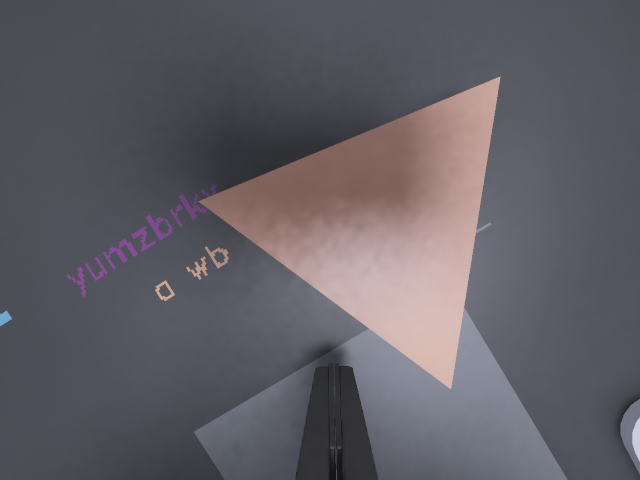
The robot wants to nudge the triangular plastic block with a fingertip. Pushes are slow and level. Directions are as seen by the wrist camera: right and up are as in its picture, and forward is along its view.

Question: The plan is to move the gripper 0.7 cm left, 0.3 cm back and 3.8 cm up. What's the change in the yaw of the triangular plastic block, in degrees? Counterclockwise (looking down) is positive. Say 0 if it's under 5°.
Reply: -19

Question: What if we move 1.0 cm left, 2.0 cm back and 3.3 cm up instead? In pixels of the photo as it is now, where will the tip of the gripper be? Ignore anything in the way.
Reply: [294, 266]

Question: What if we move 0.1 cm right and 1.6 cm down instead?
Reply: [339, 435]
